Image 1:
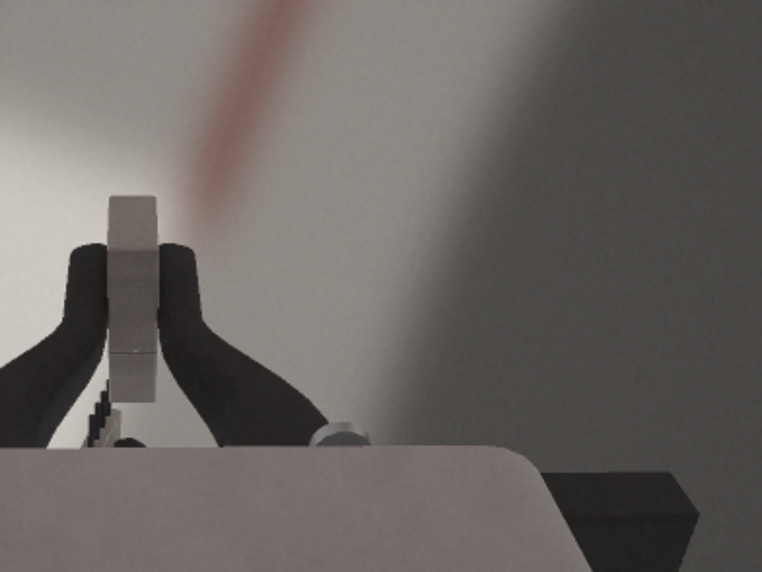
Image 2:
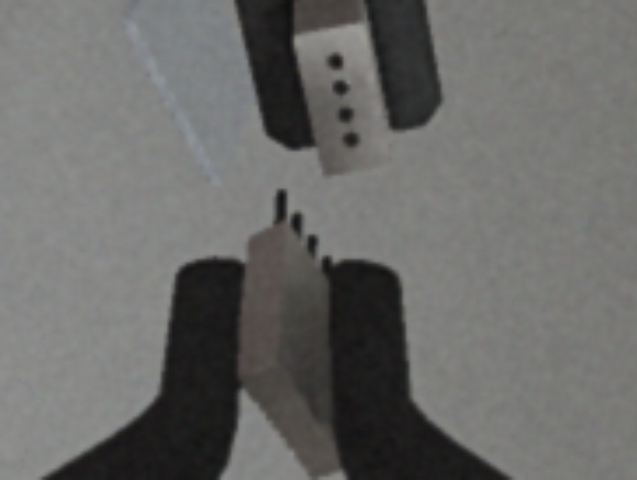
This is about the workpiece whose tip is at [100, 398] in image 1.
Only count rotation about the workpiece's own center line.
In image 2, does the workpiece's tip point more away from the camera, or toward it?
Away
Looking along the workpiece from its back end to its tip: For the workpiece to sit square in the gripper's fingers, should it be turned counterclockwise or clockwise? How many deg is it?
Clockwise, 31.2°
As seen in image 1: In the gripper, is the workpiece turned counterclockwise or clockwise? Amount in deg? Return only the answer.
Clockwise, 31.2°
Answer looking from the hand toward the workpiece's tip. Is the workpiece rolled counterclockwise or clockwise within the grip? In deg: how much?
Counterclockwise, 31.2°
